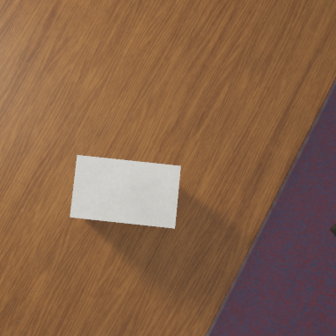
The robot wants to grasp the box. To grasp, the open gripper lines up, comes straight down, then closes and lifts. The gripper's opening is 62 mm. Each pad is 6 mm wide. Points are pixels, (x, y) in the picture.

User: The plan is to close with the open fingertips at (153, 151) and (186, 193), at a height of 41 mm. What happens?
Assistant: It slips out as the fingers close.
